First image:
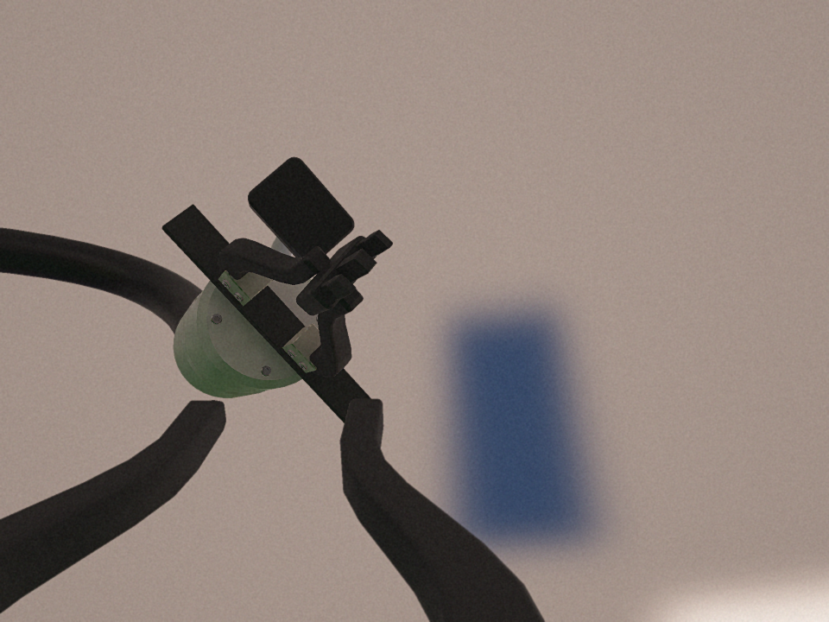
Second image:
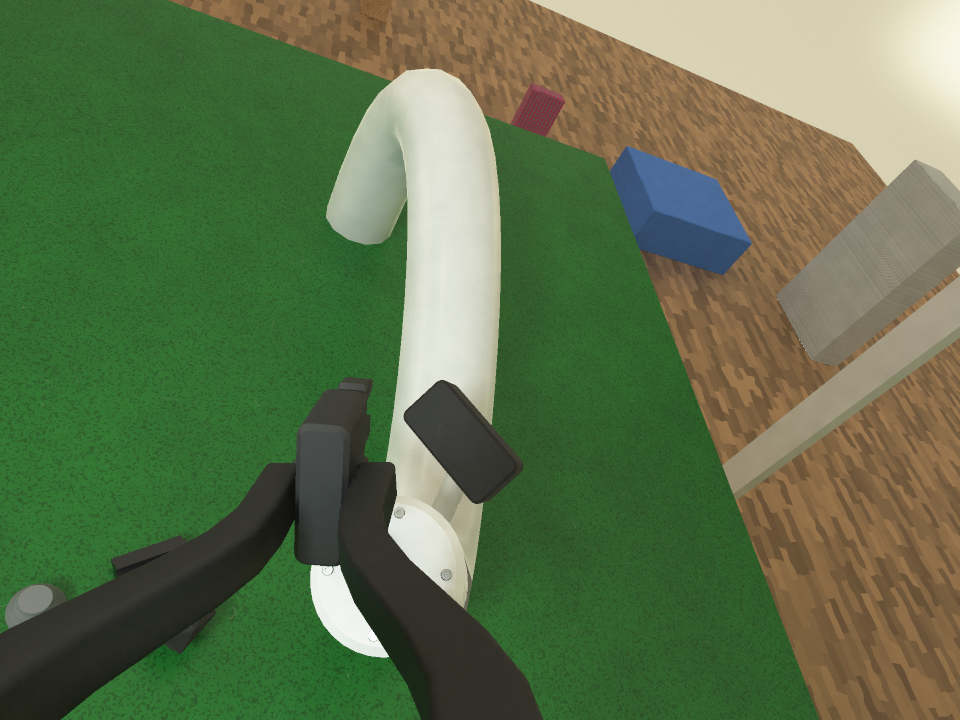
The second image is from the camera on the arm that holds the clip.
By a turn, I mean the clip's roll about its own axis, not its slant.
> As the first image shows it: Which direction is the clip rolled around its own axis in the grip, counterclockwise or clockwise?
Counterclockwise
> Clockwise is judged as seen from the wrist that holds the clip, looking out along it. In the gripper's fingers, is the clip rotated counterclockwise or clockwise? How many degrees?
Clockwise, 6.5°
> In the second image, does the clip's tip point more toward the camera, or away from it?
Away
